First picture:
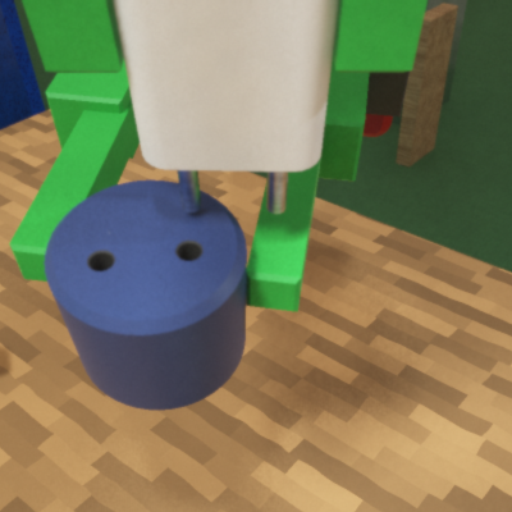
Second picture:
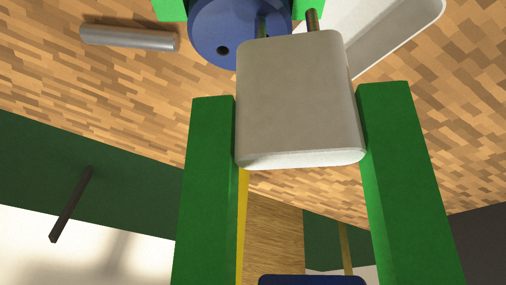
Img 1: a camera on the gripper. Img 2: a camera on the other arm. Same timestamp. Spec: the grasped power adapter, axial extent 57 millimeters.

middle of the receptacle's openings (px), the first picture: (145, 255)
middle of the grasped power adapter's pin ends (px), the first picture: (234, 207)
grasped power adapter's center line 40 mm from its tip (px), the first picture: (227, 35)
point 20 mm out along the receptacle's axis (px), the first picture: (131, 185)
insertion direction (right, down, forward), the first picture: [-0.03, 0.51, 0.86]
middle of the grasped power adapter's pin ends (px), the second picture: (284, 15)
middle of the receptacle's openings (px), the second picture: (242, 45)
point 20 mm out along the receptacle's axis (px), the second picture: (243, 82)
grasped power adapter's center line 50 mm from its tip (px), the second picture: (295, 137)
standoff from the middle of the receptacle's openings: 2 mm
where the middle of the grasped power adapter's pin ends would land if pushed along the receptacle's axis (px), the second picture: (284, 12)
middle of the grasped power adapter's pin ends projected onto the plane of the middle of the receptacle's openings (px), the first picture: (234, 213)
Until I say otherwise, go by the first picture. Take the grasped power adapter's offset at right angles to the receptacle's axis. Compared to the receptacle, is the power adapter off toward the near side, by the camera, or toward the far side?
Toward the far side, 10 mm.
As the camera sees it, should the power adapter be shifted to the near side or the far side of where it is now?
the near side
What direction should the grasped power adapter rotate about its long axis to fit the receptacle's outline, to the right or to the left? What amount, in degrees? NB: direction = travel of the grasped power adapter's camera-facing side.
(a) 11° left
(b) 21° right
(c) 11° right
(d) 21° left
c
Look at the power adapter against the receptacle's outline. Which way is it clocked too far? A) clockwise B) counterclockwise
A
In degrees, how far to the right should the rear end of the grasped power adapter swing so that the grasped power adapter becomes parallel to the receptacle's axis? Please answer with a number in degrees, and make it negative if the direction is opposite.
1
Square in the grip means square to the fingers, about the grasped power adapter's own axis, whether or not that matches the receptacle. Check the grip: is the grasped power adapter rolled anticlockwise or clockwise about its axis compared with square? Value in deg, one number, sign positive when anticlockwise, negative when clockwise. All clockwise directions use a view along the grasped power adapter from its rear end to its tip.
0
